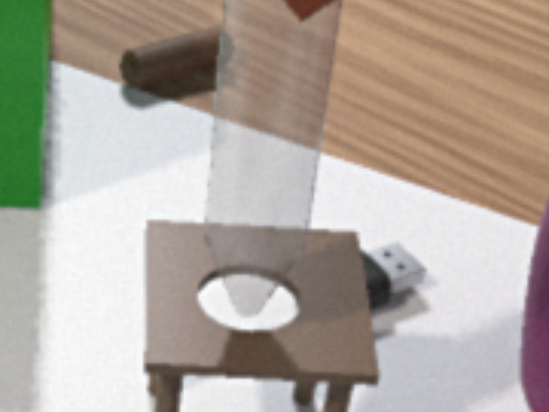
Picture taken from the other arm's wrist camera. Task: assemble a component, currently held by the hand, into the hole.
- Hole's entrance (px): (249, 296)
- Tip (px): (247, 310)
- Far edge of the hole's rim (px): (253, 265)
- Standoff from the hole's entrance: 1 mm
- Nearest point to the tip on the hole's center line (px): (249, 292)
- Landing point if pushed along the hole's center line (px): (246, 314)
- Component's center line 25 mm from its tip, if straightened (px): (263, 201)

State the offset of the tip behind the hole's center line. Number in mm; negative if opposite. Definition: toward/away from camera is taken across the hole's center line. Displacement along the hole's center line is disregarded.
-6

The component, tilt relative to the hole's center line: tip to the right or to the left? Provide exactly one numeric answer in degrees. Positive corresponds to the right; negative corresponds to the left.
2

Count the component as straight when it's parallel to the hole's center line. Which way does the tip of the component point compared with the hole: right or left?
Right

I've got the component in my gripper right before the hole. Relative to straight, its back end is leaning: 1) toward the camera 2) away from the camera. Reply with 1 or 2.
2

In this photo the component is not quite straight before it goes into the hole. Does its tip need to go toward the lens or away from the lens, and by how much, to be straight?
Away from the lens, 2°
